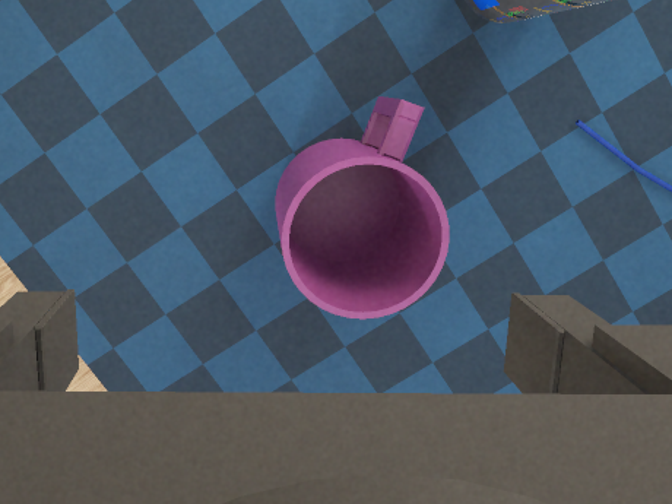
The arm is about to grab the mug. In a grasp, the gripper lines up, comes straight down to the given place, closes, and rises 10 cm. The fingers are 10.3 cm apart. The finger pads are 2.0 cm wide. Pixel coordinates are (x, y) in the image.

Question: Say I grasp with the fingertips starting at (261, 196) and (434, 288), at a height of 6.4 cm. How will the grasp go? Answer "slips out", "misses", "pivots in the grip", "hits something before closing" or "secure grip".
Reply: secure grip
